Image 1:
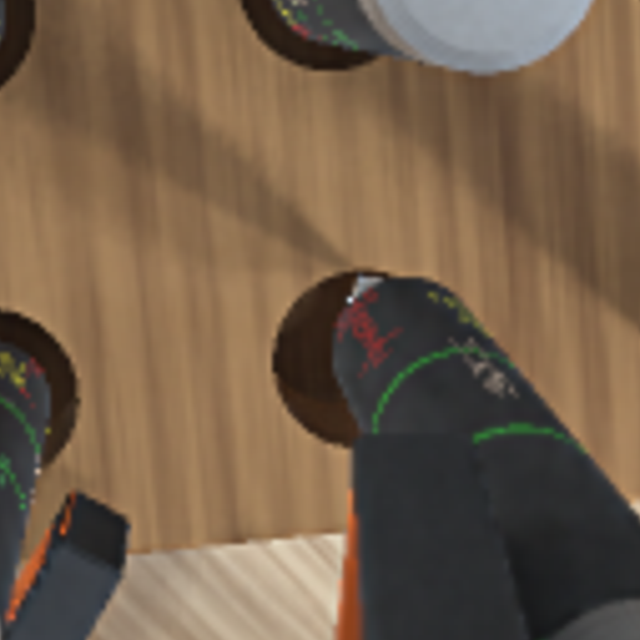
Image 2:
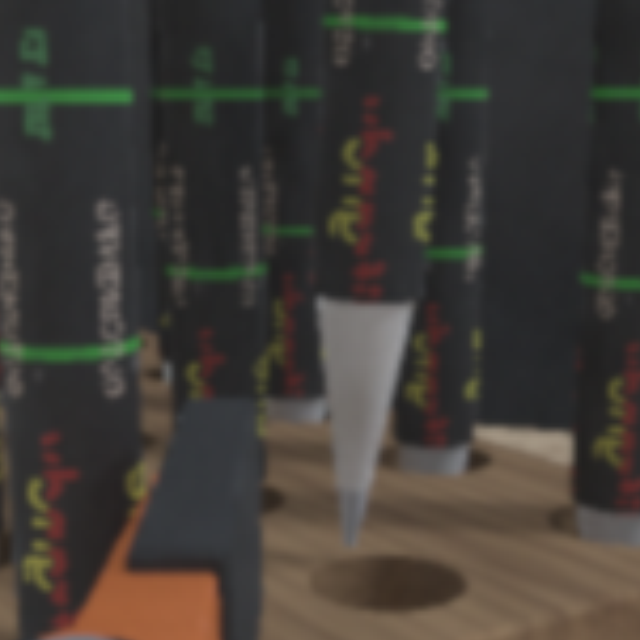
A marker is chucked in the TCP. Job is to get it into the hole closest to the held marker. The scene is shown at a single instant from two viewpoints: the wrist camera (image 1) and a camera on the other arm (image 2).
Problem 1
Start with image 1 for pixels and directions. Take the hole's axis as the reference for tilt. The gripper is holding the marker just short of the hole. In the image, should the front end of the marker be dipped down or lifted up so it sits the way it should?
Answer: down
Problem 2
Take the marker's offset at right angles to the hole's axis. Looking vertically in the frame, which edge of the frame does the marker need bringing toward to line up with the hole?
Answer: The bottom edge
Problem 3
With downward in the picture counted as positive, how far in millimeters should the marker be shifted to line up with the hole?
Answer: +7.4 mm
